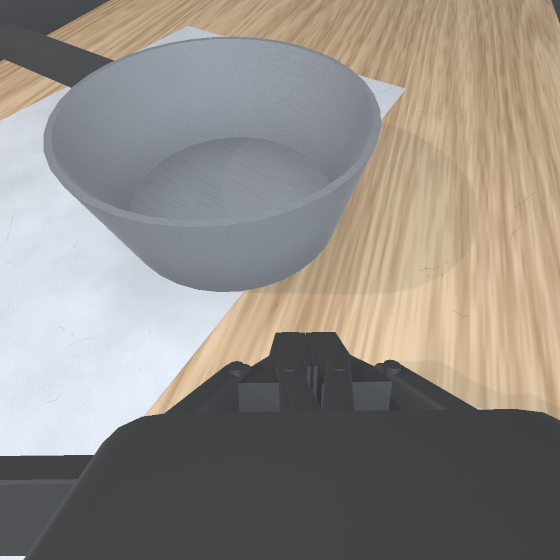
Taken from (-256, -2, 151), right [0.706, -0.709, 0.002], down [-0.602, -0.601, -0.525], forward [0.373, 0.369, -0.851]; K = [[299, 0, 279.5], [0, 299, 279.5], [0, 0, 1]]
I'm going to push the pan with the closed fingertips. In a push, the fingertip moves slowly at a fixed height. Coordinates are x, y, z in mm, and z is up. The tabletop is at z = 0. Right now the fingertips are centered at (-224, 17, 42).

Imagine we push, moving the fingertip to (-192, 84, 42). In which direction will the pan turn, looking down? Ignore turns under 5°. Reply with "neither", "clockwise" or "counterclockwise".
neither

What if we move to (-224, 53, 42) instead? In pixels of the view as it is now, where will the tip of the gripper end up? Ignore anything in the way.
(241, 292)

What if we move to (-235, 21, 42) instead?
(276, 364)
